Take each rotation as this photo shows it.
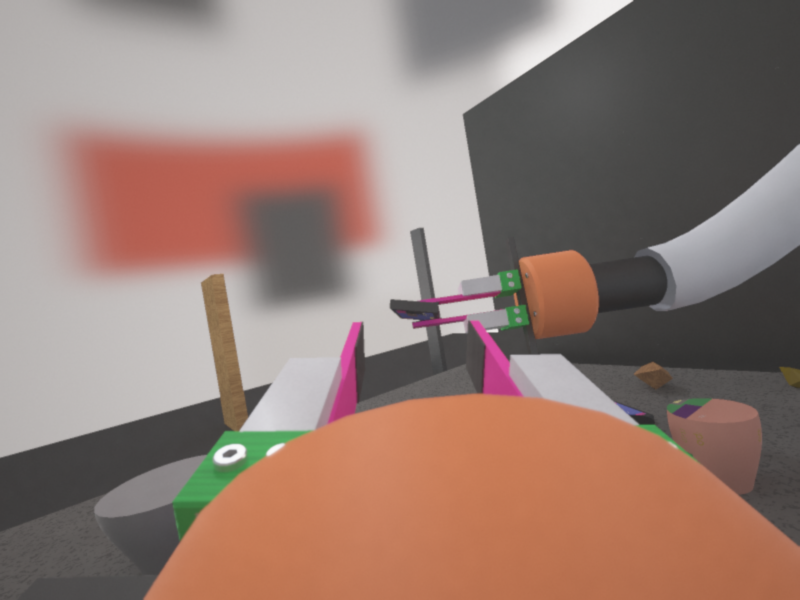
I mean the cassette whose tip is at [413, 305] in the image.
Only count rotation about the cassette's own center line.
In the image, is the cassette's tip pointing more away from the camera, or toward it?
toward
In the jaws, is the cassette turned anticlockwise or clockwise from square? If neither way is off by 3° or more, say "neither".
clockwise
